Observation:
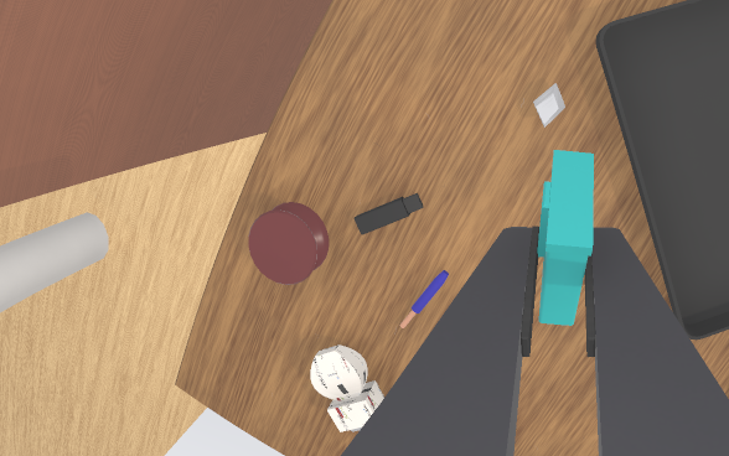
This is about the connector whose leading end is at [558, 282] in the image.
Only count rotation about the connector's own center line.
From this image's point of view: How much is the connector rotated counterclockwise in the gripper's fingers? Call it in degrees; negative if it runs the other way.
-2
